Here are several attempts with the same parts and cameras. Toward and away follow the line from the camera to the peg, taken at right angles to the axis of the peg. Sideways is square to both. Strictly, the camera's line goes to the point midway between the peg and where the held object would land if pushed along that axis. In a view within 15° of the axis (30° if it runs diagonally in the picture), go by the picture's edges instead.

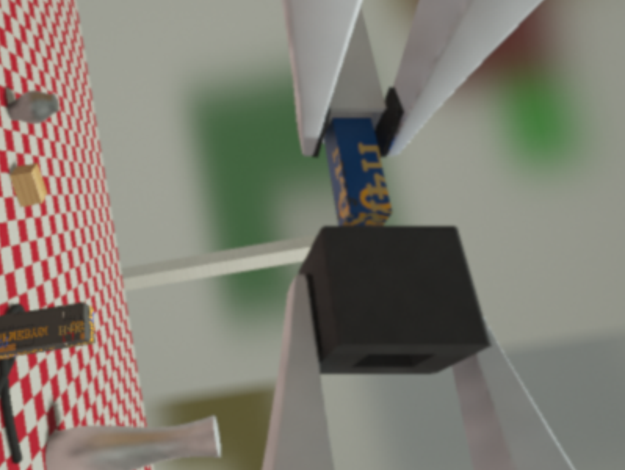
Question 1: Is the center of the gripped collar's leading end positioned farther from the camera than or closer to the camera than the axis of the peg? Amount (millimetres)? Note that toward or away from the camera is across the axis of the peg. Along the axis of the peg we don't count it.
0.0 mm
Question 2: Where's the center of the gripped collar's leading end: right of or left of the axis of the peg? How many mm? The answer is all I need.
0.0 mm
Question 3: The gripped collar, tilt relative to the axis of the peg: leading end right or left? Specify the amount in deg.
0 degrees
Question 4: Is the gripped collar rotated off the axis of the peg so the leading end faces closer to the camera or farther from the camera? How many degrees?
0 degrees
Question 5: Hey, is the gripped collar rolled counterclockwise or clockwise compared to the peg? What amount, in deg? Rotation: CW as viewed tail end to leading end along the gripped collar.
0 degrees

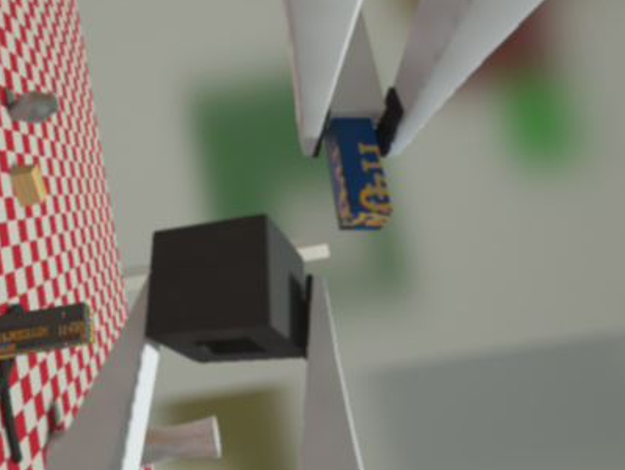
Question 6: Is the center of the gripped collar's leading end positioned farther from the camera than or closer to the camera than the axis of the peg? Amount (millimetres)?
0.2 mm farther
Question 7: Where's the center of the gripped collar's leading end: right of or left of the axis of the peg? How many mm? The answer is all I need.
28.5 mm left
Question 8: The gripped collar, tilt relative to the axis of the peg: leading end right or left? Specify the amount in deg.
3 degrees right
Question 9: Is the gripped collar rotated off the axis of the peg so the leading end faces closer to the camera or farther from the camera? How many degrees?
1 degree farther
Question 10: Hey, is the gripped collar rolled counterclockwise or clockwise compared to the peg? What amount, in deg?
27 degrees counterclockwise

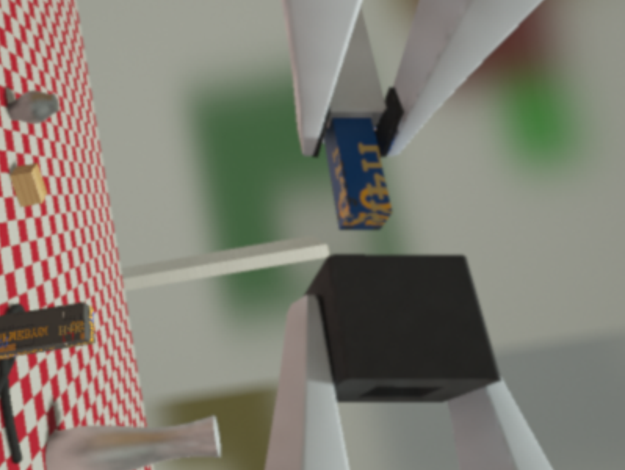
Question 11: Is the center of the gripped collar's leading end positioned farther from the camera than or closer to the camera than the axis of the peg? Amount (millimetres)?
1.5 mm farther
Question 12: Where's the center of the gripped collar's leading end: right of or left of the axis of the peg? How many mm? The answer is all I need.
0.3 mm right
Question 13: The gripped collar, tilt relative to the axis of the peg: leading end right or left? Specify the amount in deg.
0 degrees
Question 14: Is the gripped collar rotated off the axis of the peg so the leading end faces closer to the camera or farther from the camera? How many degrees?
0 degrees
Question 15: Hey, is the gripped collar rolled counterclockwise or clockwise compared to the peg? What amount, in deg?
0 degrees

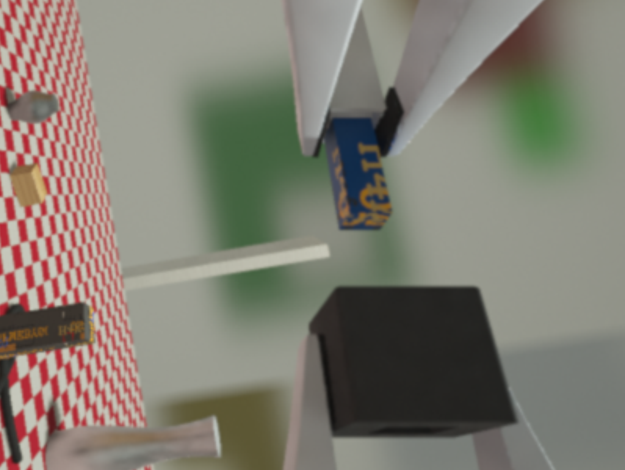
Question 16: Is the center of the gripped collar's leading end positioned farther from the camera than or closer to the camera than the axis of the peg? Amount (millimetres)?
0.3 mm farther
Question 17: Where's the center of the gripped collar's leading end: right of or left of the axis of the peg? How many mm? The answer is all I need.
0.8 mm right
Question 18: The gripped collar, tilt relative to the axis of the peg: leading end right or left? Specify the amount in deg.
0 degrees
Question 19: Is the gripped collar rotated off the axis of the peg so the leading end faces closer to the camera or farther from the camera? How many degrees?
0 degrees
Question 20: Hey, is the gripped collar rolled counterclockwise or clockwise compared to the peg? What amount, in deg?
0 degrees

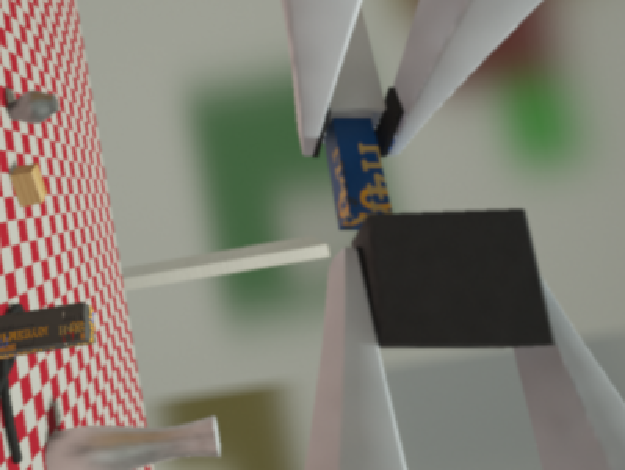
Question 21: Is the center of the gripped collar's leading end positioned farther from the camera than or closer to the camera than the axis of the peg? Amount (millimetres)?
6.1 mm closer
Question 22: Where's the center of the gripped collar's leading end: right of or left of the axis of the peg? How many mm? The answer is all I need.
11.2 mm right
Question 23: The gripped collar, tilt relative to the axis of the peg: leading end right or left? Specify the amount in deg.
4 degrees right
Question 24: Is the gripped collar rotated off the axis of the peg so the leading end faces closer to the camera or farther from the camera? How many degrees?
10 degrees closer
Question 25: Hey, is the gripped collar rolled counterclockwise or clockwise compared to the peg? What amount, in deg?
10 degrees counterclockwise

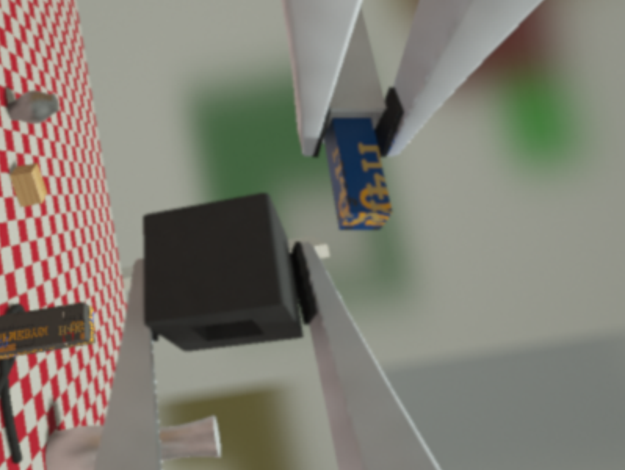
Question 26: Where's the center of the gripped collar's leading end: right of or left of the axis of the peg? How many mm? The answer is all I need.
29.9 mm left
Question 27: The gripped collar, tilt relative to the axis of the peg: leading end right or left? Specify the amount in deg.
3 degrees left
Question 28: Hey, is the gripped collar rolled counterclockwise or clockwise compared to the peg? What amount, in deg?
18 degrees counterclockwise

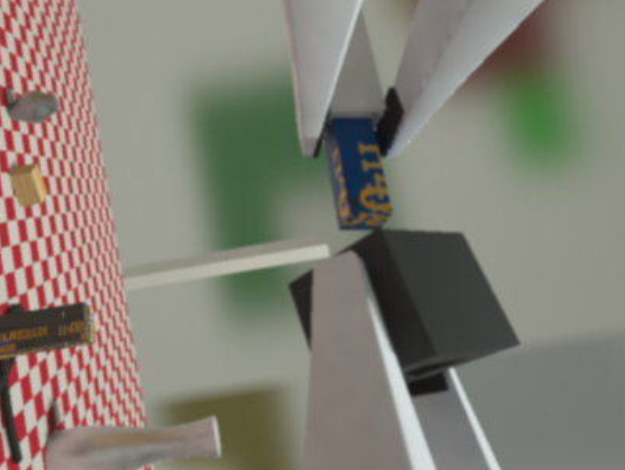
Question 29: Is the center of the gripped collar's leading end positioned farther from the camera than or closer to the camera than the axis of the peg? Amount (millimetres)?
2.7 mm closer
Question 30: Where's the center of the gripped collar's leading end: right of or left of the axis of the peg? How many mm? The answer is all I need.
0.3 mm right
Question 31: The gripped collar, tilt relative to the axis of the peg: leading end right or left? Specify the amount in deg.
11 degrees left
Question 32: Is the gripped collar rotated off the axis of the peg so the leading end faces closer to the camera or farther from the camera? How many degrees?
4 degrees closer
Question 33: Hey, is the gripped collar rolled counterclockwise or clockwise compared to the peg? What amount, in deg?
30 degrees clockwise

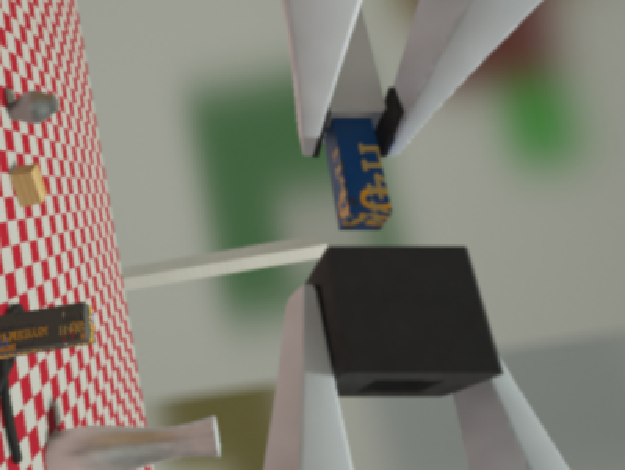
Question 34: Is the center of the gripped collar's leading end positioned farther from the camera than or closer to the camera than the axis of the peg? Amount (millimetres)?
1.3 mm closer
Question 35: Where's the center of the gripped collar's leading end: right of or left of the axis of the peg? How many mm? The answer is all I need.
0.5 mm right
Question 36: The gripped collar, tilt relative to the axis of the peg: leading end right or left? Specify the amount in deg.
0 degrees
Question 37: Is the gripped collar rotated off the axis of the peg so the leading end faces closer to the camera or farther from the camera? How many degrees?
0 degrees
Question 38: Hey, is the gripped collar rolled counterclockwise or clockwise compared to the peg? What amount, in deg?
0 degrees
